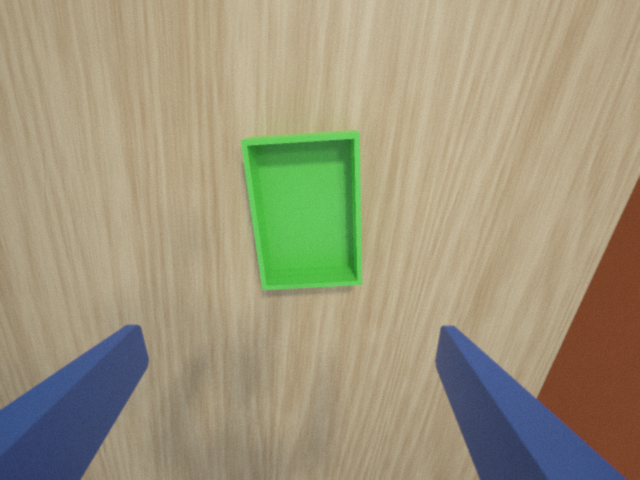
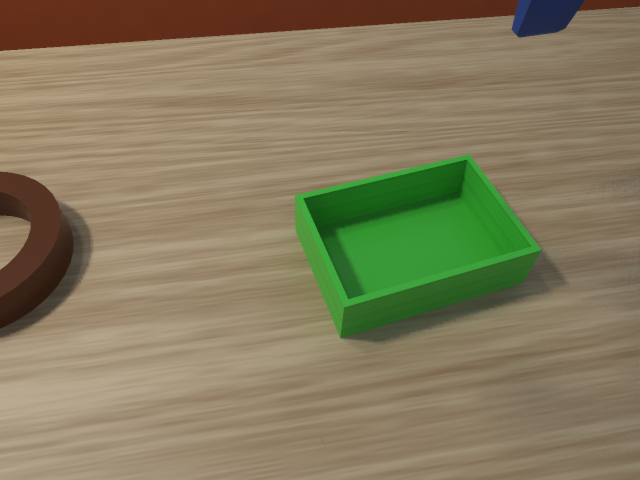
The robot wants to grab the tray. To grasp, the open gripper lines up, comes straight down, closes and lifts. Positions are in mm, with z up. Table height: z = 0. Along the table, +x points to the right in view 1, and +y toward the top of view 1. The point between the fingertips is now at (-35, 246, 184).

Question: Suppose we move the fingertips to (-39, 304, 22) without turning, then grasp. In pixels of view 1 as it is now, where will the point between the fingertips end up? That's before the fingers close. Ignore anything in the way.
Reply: (302, 134)

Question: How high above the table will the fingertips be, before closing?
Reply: 22 mm

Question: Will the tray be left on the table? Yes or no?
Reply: No
